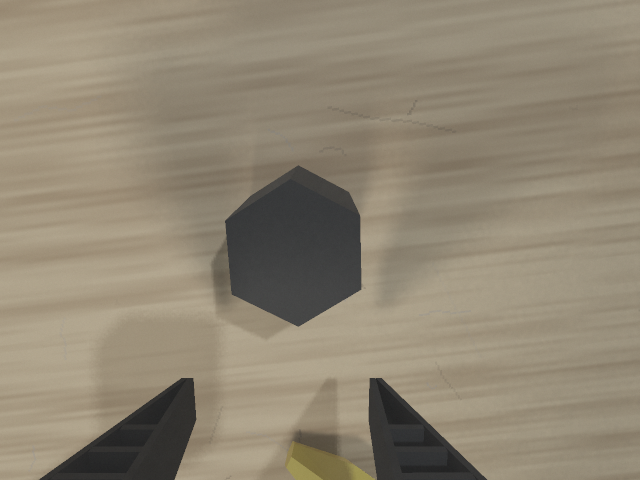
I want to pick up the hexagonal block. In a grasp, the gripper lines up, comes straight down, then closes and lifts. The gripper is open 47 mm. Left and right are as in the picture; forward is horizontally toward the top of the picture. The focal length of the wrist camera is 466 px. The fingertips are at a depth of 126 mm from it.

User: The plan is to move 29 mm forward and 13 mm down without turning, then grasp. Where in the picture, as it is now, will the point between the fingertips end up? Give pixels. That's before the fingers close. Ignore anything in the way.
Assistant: (282, 280)

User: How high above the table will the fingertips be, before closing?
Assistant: 22 mm

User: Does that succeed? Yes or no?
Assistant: Yes

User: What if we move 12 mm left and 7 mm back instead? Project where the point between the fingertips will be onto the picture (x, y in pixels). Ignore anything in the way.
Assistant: (240, 423)

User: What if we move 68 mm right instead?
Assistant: (531, 398)

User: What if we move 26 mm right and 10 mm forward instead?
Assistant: (380, 366)

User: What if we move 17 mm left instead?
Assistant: (217, 399)
